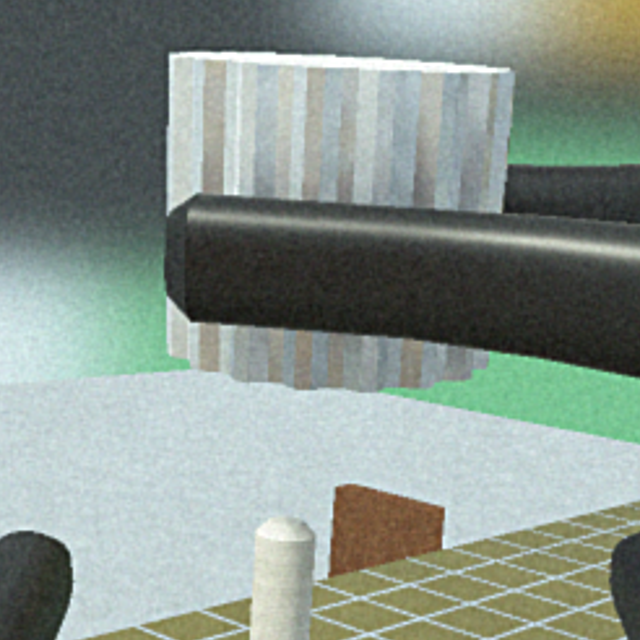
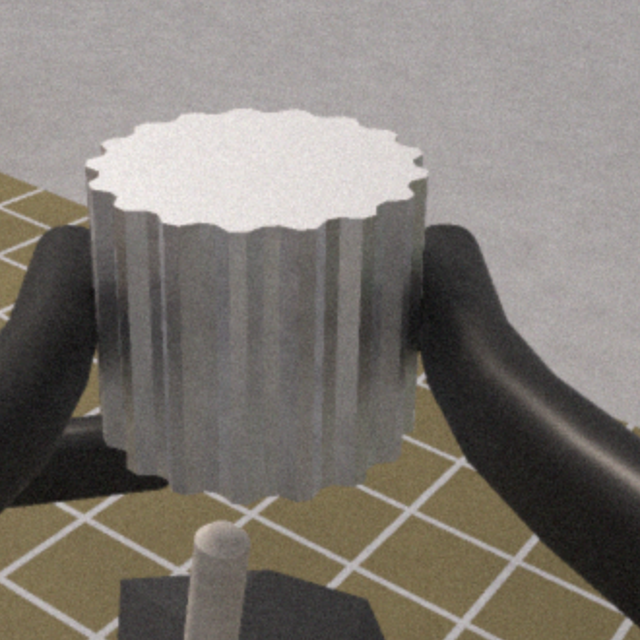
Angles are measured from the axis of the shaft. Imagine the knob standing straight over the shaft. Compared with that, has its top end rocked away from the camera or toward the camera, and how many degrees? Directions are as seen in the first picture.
Toward the camera, 6 degrees.
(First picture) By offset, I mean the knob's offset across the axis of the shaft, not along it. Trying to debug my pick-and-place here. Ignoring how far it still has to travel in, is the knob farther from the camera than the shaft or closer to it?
Farther
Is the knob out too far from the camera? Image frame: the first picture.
Yes
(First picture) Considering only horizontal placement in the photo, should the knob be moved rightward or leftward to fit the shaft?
It should be moved leftward.
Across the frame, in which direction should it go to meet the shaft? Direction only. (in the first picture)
left
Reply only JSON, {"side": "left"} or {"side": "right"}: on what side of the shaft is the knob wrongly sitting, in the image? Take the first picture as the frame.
{"side": "right"}
